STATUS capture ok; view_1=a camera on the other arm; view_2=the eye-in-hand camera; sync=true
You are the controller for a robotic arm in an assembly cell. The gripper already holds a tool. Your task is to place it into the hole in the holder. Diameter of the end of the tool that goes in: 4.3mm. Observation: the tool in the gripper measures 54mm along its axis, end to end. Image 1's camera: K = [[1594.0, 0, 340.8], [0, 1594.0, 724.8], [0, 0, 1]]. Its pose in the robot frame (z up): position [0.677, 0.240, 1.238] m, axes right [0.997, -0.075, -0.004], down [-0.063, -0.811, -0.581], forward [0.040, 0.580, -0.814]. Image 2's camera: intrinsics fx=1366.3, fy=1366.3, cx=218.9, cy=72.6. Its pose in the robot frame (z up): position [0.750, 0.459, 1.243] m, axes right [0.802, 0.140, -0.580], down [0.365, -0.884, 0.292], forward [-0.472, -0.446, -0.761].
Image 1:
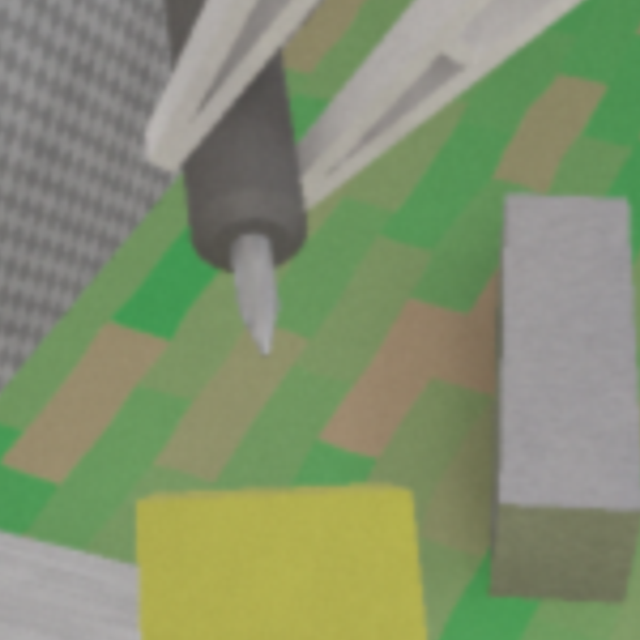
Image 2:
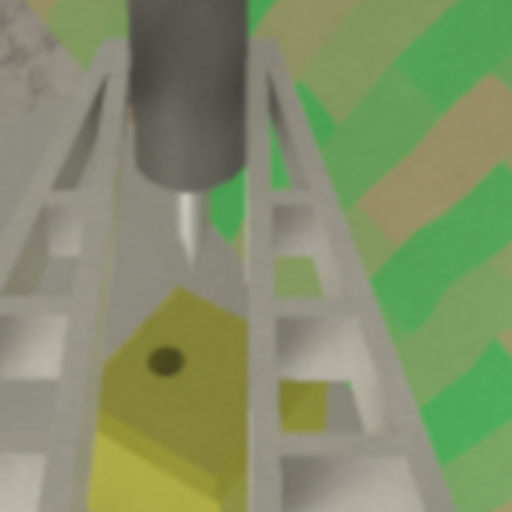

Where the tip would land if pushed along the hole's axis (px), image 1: (277, 541)
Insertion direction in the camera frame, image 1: [0.07, 0.93, -0.36]
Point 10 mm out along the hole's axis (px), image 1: (219, 457)
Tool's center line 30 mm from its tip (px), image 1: (237, 138)
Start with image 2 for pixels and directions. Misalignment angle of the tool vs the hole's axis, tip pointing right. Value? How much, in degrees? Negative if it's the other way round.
0
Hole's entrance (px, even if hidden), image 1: (224, 546)
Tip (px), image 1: (265, 355)
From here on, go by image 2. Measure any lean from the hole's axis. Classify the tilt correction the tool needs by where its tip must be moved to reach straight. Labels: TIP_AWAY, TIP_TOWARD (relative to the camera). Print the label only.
TIP_AWAY
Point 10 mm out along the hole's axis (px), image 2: (163, 309)
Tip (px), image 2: (193, 266)
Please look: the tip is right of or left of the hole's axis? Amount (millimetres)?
Right, 4 mm
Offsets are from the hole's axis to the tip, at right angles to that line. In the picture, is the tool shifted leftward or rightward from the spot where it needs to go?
It's shifted rightward.
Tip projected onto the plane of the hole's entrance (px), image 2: (196, 381)
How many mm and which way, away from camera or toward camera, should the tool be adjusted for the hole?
4 mm away from the camera.
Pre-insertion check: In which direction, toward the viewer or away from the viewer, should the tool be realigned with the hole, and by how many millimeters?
Away from the viewer, 4 mm
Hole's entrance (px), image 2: (166, 361)
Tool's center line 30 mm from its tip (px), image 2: (188, 54)
